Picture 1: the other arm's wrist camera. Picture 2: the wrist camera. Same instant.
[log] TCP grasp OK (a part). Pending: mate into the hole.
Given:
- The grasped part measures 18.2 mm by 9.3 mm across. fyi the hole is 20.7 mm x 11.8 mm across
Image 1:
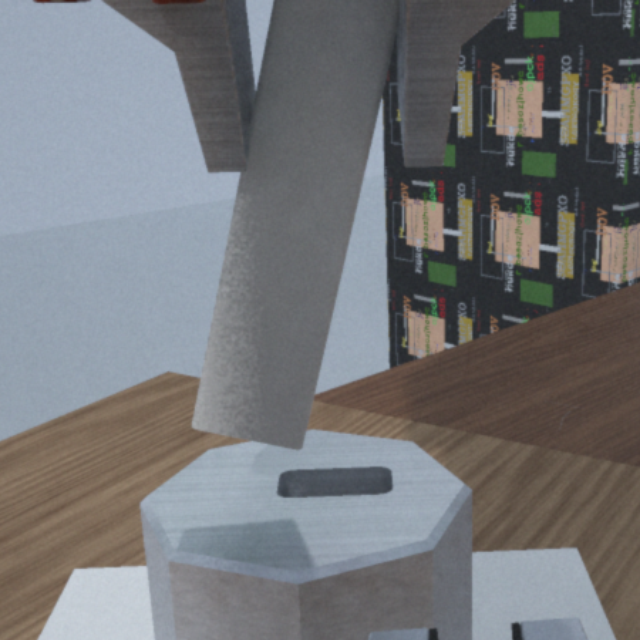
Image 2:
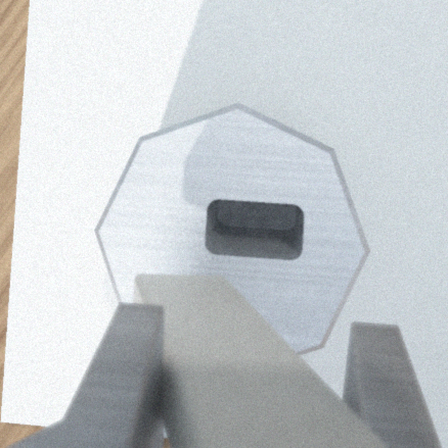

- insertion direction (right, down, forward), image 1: [0.02, 0.95, 0.30]
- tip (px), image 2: [180, 299]
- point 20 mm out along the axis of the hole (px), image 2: [252, 245]
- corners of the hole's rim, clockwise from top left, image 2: [207, 198], [305, 205], [302, 261], [204, 254]
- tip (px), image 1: [249, 429]
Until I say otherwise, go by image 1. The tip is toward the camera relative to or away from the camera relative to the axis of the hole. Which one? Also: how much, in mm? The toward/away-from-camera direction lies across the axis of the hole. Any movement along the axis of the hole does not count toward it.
toward, 11 mm
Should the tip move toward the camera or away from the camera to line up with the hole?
away
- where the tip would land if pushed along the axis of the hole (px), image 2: [188, 281]
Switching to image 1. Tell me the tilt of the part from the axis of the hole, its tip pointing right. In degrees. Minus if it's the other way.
-14.7
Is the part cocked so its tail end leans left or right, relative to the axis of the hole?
right
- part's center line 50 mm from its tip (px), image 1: [312, 128]
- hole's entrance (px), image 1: [335, 481]
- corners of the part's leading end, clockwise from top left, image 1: [198, 408], [304, 430], [302, 451], [190, 428]
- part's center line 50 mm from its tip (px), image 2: [235, 392]
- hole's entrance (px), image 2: [254, 229]
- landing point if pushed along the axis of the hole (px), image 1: [255, 515]
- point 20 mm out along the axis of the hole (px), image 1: [330, 377]
